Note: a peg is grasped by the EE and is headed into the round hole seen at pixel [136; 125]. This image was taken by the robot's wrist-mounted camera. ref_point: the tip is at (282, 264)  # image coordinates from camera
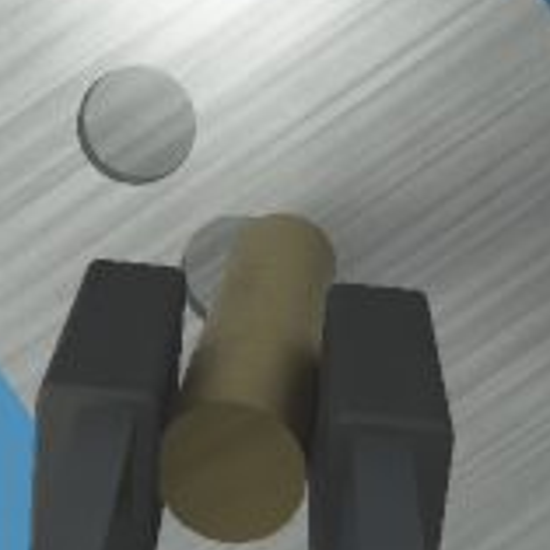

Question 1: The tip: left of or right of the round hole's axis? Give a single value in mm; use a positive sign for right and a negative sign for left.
18
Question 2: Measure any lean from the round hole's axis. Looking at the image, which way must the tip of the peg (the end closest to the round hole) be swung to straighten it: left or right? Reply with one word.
left
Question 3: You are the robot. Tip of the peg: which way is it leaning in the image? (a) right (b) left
a
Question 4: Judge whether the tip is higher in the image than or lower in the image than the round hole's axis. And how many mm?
16 mm lower
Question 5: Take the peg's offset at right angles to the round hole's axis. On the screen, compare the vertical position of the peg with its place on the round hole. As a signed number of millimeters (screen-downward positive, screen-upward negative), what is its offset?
+16 mm
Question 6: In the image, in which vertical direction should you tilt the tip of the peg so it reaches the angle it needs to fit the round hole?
Down
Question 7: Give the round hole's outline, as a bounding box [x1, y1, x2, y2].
[76, 65, 196, 184]
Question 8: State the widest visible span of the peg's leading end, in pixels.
108
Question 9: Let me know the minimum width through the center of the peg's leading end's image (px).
101
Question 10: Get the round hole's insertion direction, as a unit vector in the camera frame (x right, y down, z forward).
[0.02, -0.02, 1.00]
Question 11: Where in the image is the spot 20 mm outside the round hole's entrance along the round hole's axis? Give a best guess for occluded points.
(114, 147)
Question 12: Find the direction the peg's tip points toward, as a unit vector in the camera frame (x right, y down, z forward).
[0.12, -0.17, 0.98]
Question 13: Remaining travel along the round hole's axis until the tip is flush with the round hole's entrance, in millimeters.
Hard to tell when looking along the axis: probably 0 to 6 mm. A look from the side would help.
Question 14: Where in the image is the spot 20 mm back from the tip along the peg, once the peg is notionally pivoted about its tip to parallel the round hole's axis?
(282, 308)
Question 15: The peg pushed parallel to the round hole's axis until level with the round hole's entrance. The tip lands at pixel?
(282, 258)
